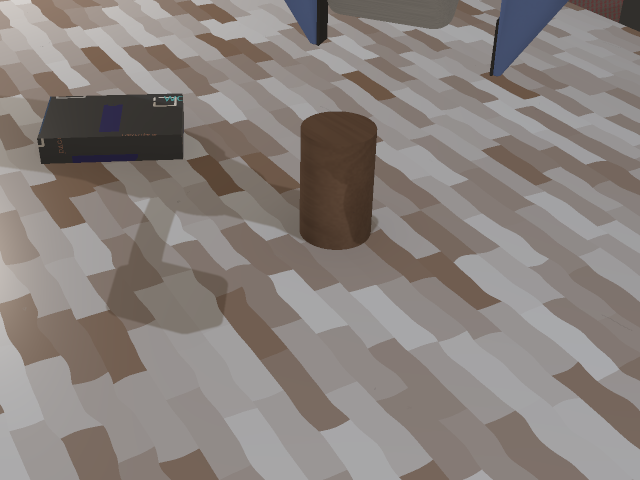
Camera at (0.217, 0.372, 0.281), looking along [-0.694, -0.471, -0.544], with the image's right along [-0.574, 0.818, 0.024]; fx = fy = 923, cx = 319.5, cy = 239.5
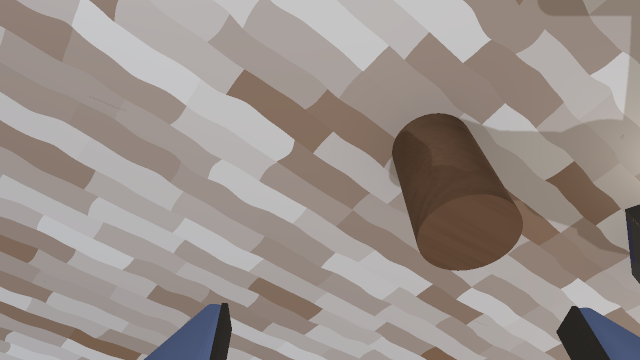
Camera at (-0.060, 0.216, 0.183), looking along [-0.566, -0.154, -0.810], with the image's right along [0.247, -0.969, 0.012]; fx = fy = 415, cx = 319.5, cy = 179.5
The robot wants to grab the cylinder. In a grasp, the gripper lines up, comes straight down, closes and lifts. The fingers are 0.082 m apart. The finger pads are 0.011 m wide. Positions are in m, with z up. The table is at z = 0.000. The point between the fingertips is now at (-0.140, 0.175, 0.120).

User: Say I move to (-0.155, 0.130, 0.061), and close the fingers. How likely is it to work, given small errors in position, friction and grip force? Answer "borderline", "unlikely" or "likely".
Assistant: likely

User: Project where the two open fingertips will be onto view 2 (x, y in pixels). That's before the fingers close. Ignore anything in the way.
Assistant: (364, 227) and (568, 230)

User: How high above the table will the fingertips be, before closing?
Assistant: 0.061 m

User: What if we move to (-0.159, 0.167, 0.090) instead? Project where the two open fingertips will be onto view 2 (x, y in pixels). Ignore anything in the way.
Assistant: (261, 276) and (505, 278)

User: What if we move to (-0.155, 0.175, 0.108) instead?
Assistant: (230, 311) and (511, 314)

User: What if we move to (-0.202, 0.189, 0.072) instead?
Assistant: (195, 302) and (392, 304)

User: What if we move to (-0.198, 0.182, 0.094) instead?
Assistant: (204, 348) and (424, 350)
